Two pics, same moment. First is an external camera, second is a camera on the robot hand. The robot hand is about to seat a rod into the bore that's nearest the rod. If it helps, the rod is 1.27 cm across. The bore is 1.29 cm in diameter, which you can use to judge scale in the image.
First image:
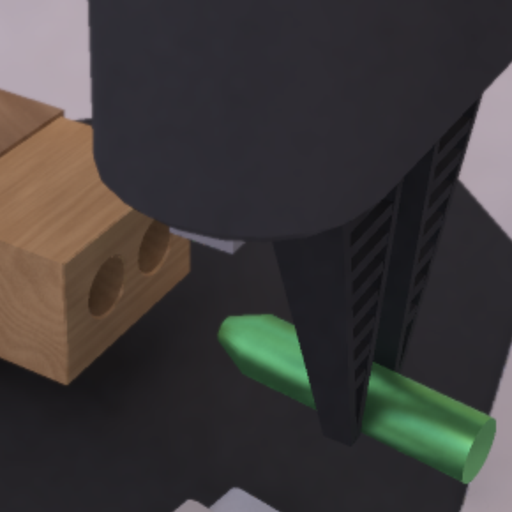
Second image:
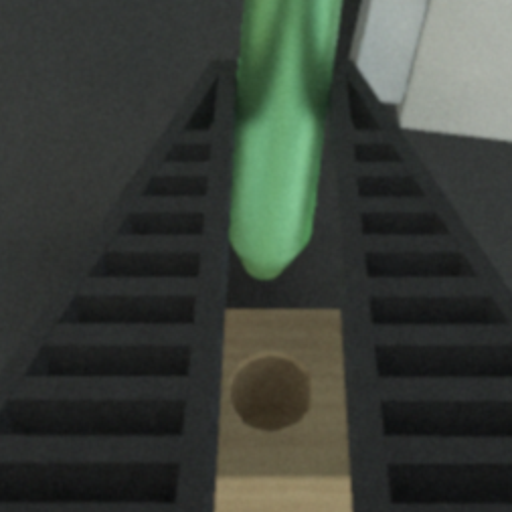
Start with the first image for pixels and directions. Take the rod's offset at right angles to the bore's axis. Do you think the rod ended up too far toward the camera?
No
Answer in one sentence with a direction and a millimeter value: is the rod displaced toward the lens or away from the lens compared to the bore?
It is displaced 1 mm away from the lens.
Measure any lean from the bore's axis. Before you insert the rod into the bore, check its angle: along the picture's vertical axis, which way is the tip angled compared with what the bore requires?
Up
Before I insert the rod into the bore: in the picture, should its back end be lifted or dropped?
Lifted
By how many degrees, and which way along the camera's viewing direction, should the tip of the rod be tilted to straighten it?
3° toward the camera
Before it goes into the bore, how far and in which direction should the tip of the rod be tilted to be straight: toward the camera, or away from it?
3° toward the camera
